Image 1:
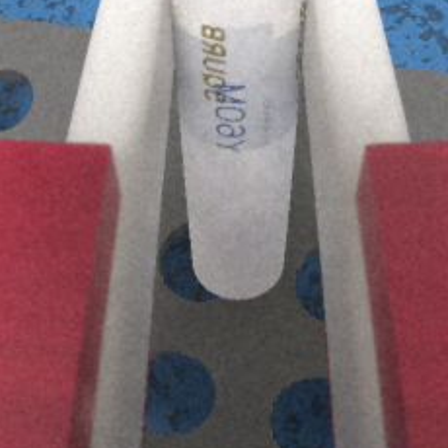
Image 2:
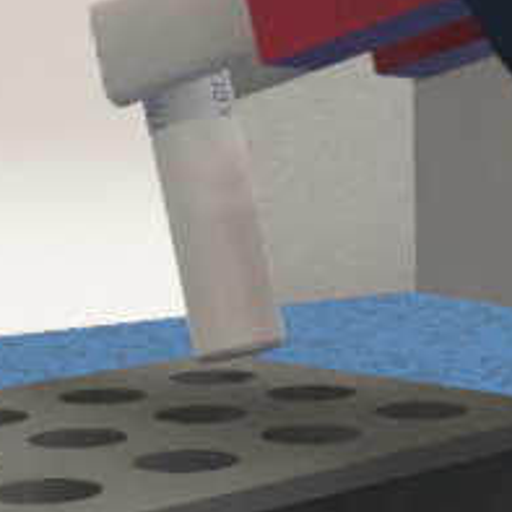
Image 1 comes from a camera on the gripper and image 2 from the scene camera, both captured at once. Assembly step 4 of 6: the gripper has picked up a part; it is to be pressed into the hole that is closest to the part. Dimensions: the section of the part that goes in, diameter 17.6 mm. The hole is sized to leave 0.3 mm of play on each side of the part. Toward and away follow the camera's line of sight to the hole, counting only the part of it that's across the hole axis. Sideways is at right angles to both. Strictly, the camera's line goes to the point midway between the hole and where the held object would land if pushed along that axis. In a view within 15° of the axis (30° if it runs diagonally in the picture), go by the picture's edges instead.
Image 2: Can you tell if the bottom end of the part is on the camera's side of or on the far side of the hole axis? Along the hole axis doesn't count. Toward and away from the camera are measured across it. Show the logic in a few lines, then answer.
Image 2: lower end at (241, 354), hole at (200, 414)
Image 1: lower end at (238, 263), hole at (200, 260)
Let g be the gap along the axis, d the offset away from image 2's camera, and s the offset to the right in image 2
s ≈ 8.0 mm
In image 2 it looks 11.1 mm out along the axis: 0.98 g + 0.19 d = 11.1
In image 1 it looks 6.4 mm across the axis (right is positive): 0.98 d + 0.2 s = 6.4
Solving: g = 10.4 mm, d = 4.9 mm
=> Far side

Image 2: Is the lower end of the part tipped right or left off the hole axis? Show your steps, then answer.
Lower end at (241, 354)
50 mm back along its center line: (188, 101)
If it were straight, that would be at (235, 90)
The difference has a component of 47.6 px left
At about 5.25 px/mm, that's 47.6 / 5.25 = 9.1 mm
Its upper end leans asin(9.1 / 50) = 10° that way, so its lower end points right
=> Right

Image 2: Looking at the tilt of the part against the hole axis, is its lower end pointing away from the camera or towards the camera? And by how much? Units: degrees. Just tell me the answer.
Towards, 13°

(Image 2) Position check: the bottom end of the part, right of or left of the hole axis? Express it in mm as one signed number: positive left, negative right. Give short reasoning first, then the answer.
Lower end at (241, 354), hole at (200, 414)
Gap along the axis ≈ 10.4 mm
Pushed straight in, it lands at (243, 408)
Its miss has a component of 42.4 px right
Scale that way ≈ 5.3 px/mm
Offset = 42.4 / 5.3 = 8.0 mm
=> -8.0
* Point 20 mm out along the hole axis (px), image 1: (187, 232)
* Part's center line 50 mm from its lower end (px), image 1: (238, 78)
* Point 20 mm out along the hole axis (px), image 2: (198, 308)
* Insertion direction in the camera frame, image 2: [0.02, 1.00, 0.07]
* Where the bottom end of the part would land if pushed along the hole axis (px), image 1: (241, 275)

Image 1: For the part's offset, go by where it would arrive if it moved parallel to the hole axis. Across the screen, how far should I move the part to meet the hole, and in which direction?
7.0 mm to the left

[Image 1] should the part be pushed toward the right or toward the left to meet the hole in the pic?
toward the left
